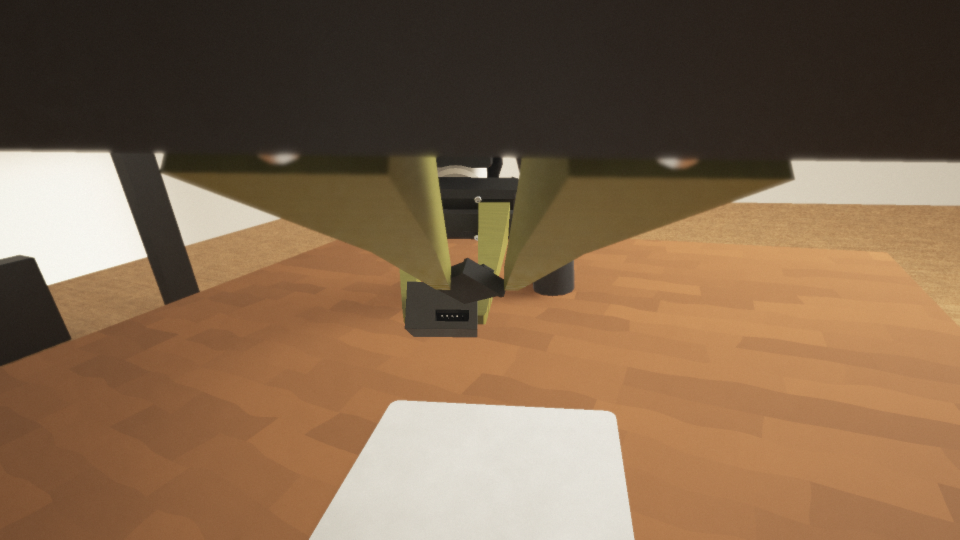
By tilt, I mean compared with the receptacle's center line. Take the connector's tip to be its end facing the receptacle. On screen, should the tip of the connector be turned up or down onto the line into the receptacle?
down

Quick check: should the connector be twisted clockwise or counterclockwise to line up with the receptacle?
counterclockwise

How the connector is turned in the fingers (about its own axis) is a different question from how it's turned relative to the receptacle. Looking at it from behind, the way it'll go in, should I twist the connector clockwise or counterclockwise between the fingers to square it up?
counterclockwise

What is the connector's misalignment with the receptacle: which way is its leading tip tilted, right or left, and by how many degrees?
Left, 34.3 degrees

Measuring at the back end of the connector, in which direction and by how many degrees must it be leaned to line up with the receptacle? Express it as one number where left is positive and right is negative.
+34.3°

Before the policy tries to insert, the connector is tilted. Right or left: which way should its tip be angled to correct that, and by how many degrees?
Right, 34.3 degrees

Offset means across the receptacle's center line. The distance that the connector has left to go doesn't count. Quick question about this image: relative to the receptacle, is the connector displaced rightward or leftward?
It's displaced rightward.

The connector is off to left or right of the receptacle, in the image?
Right

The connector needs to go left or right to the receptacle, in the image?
Left
